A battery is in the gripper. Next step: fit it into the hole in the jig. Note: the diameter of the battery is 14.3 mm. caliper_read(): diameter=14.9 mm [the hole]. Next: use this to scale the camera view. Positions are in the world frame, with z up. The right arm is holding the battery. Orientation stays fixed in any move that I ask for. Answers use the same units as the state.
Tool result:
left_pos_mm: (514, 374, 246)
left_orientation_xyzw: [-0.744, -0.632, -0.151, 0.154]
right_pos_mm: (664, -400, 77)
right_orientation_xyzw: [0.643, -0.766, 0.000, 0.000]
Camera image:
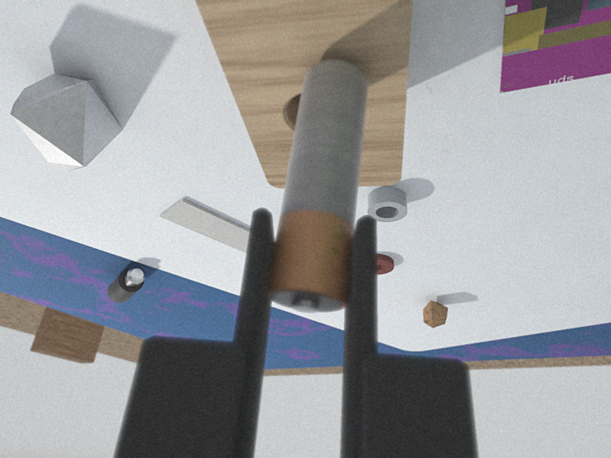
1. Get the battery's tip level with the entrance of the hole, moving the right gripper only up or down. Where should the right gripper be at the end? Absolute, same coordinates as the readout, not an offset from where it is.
(664, -400, 74)

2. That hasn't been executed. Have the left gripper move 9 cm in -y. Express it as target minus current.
(0, -90, 0)
